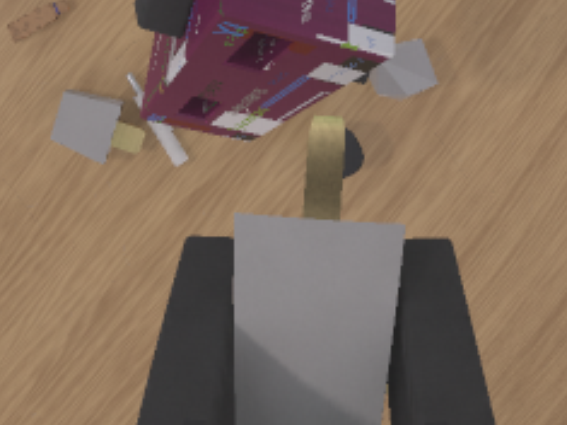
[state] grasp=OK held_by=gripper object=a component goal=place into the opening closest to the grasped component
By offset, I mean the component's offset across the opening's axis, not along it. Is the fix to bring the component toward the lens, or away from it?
Away from the lens, 2.7 mm.
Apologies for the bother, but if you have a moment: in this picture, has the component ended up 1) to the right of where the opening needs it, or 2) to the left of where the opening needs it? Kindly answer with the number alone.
1
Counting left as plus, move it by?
13.7 mm
